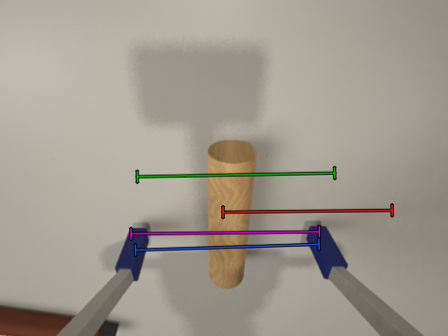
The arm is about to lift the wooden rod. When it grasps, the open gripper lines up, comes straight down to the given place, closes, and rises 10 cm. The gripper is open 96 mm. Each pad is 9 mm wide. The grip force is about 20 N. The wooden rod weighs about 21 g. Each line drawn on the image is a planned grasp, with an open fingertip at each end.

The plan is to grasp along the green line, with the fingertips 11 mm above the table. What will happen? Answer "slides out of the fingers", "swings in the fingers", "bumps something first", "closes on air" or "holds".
holds
